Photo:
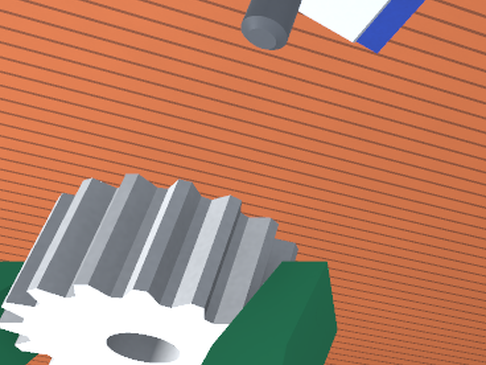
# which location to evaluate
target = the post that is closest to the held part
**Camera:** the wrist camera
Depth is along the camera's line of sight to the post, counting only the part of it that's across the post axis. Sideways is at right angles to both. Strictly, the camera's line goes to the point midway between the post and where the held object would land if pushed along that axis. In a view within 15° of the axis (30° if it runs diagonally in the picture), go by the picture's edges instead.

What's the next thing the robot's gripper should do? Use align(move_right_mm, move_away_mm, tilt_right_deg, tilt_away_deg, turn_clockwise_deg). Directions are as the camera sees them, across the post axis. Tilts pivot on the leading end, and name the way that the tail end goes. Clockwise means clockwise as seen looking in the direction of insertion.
align(-0.2, -0.3, 0, 0, 0)
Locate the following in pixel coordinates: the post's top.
[262, 39]
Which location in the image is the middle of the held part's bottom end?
[184, 244]
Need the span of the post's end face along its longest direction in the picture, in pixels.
30
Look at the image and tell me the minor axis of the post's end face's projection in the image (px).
19
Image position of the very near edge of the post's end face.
[265, 30]
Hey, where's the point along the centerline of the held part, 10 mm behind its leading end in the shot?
[158, 311]
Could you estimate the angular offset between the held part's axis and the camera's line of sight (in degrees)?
60
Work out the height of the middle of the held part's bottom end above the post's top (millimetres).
39.9
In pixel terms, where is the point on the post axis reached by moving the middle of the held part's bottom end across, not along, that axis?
[182, 243]
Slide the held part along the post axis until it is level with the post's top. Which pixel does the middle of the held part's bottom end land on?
[262, 40]
